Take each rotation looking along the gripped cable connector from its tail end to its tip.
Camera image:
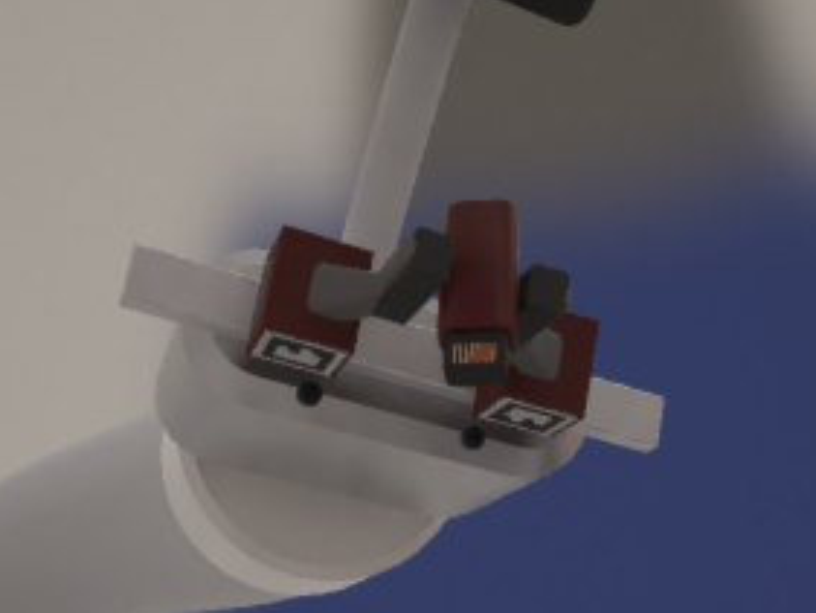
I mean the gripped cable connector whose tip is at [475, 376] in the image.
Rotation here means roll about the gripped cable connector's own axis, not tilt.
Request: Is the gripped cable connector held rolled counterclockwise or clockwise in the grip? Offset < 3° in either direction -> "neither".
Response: clockwise
